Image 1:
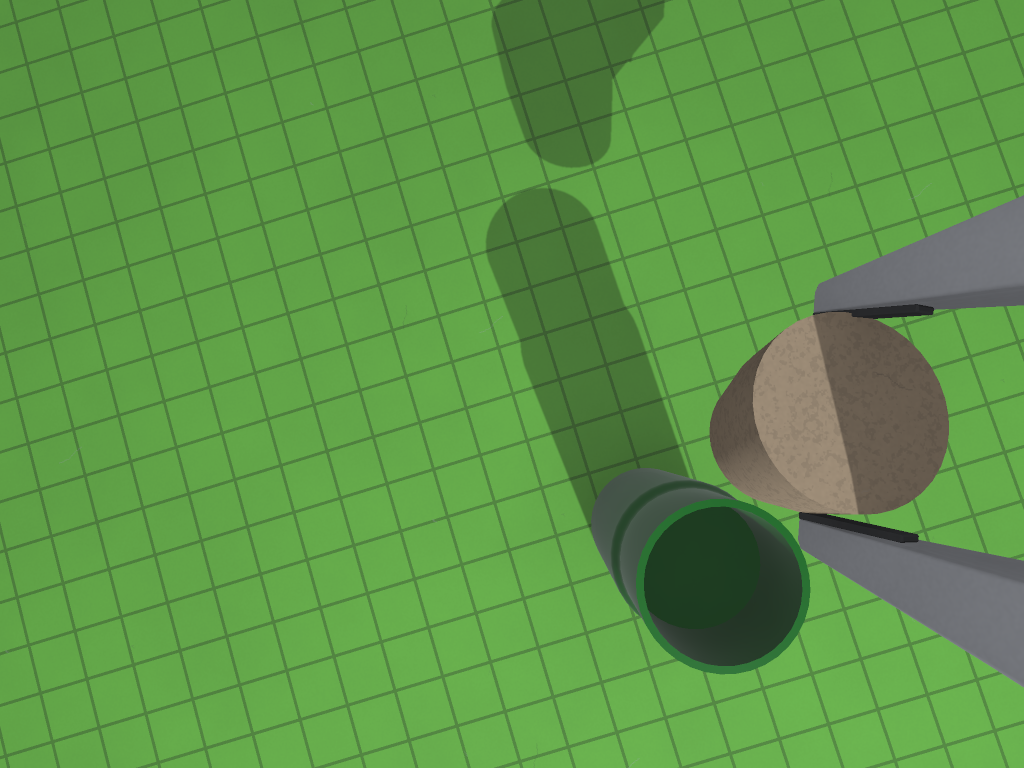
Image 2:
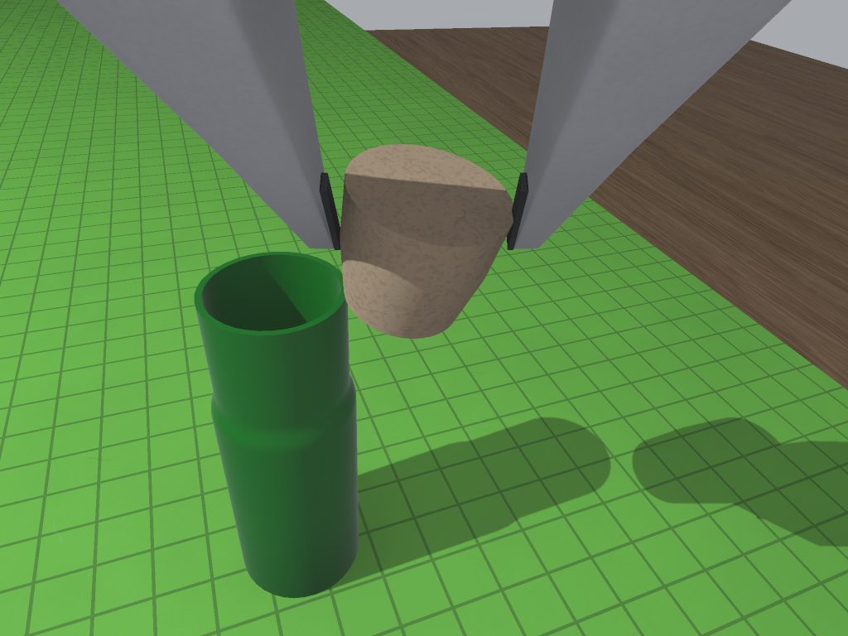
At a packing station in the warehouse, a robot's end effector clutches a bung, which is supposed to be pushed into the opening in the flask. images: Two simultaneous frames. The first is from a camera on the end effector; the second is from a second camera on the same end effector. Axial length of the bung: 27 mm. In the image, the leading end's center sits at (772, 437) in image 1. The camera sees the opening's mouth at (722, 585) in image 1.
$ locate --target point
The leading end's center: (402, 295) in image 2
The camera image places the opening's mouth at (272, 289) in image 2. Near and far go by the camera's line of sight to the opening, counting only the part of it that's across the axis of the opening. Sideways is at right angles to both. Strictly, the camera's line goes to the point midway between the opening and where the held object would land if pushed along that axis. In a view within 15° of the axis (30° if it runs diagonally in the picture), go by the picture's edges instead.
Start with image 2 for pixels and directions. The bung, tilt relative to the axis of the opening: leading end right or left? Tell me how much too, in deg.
left, 9 degrees

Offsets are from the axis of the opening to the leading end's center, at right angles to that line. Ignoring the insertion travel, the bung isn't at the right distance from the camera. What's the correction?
Move it farther from the camera.

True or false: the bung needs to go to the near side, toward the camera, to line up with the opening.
False

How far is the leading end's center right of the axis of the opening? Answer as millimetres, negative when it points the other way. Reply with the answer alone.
29.0

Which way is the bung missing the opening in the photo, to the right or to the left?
It's missing it to the right.

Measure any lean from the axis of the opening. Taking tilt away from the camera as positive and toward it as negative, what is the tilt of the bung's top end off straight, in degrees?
-9°

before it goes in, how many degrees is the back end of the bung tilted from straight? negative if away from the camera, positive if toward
+9°

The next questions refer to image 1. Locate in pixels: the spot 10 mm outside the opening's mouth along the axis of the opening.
(736, 596)

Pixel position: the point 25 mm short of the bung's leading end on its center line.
(843, 412)

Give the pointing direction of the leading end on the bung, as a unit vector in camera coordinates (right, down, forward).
[-0.11, 0.23, 0.97]

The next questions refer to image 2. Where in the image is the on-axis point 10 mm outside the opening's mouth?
(268, 252)

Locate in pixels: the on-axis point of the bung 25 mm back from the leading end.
(428, 201)

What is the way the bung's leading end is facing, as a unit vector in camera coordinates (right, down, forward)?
[-0.23, 0.69, 0.68]

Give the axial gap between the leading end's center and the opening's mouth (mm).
4.7 mm

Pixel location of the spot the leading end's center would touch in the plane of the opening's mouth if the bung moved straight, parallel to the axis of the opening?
(401, 312)

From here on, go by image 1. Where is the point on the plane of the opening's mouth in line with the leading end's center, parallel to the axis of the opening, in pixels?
(765, 437)
